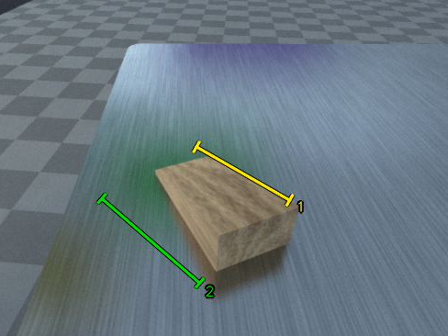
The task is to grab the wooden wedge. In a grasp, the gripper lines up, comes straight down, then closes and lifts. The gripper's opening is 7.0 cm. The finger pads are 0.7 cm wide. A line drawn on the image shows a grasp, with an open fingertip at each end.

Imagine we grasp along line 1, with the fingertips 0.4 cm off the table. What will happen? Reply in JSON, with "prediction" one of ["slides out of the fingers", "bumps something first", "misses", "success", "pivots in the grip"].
{"prediction": "slides out of the fingers"}
